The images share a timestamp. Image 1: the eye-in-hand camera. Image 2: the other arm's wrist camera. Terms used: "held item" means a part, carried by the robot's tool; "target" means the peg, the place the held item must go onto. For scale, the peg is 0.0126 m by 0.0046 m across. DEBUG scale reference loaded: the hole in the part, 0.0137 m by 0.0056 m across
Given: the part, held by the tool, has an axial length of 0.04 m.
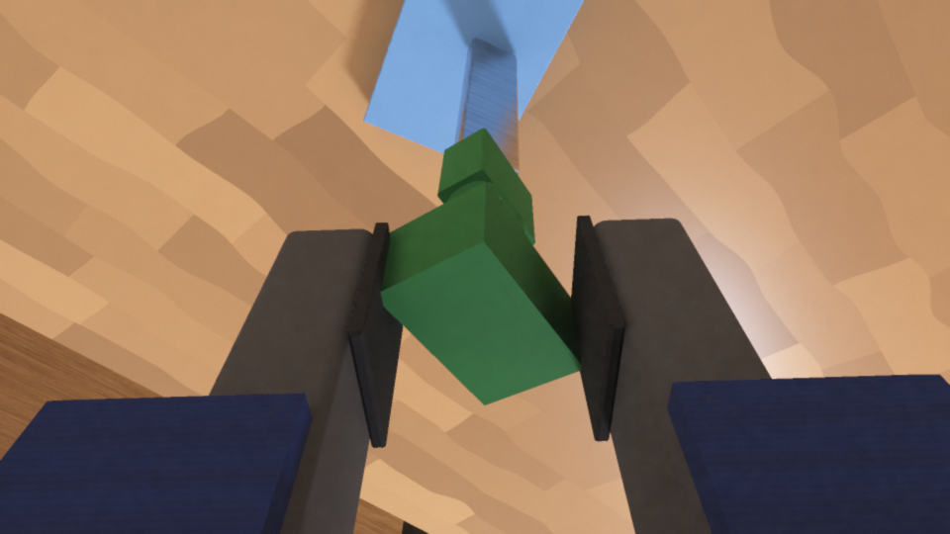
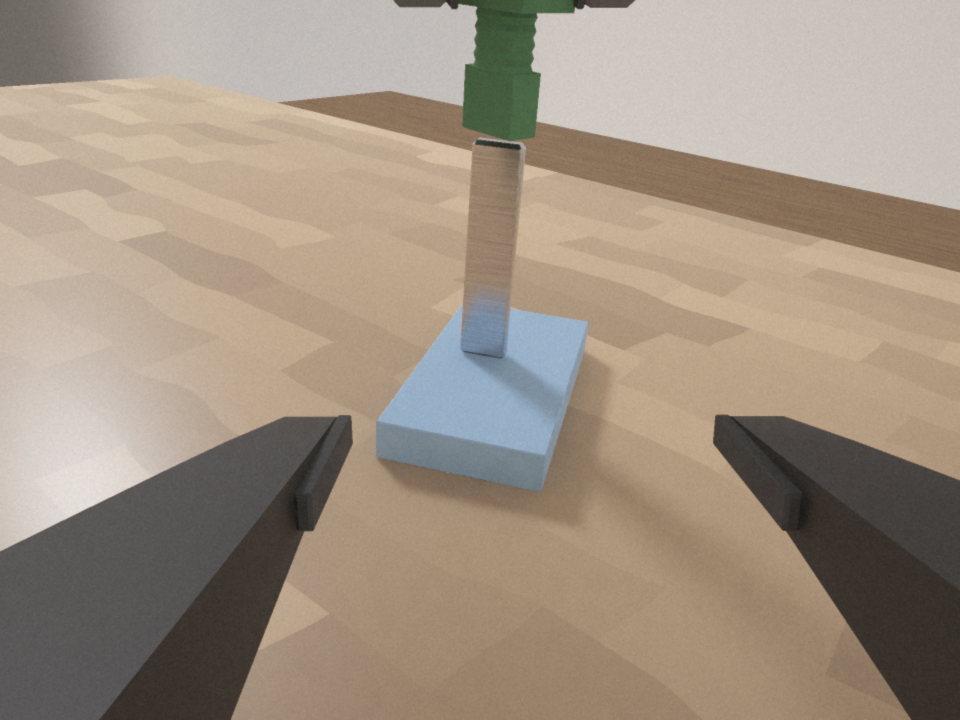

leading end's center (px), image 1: (489, 174)
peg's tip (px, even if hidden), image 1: (485, 171)
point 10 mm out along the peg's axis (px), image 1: (483, 202)
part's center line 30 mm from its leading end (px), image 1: (485, 284)
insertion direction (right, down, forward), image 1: [0.04, -0.66, 0.75]
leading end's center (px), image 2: (497, 132)
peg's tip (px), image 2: (499, 140)
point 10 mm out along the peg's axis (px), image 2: (503, 97)
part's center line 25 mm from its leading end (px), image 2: (506, 16)
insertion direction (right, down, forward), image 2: [-0.07, 0.88, 0.47]
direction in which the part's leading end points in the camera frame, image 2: [-0.06, 0.87, 0.49]
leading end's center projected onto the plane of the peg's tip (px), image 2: (497, 141)
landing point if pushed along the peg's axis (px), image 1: (489, 167)
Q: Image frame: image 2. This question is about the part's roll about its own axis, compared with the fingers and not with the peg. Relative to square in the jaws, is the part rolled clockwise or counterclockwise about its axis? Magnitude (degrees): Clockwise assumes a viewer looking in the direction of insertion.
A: counterclockwise, 30.9°
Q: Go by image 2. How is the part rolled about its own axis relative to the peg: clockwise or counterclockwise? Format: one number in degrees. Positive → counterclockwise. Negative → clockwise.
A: -33.1
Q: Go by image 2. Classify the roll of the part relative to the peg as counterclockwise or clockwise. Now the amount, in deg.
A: clockwise, 33.1°
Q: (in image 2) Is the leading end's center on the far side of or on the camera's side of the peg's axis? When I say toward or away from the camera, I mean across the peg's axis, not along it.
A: camera's side
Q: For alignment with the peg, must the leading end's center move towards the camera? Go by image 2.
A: no
